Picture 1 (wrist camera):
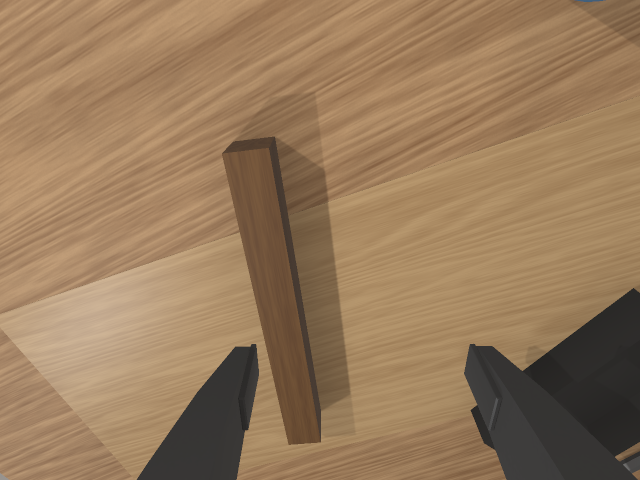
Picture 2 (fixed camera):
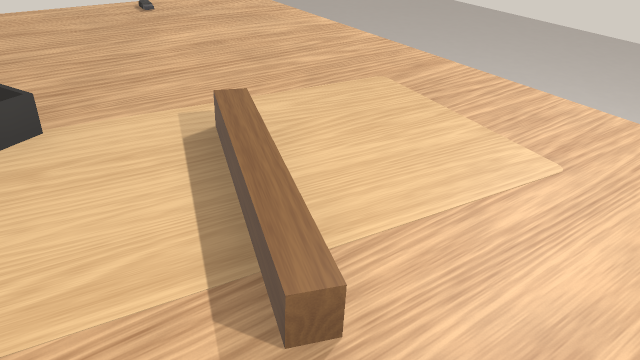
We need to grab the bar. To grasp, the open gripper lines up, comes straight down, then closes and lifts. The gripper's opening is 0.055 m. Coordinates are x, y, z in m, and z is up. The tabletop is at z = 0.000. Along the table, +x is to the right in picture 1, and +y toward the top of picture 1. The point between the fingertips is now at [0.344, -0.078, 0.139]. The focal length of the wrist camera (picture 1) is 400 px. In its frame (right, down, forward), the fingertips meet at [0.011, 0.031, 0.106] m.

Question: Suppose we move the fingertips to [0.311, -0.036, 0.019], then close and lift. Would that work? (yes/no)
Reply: no

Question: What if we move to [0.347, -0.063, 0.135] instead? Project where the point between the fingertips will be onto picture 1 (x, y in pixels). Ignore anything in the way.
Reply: [375, 302]

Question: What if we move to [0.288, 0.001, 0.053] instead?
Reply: [202, 32]

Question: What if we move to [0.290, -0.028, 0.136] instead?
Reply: [120, 170]

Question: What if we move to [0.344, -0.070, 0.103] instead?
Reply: [353, 265]

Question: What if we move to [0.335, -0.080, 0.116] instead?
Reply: [327, 312]

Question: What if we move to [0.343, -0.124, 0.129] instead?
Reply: [350, 443]
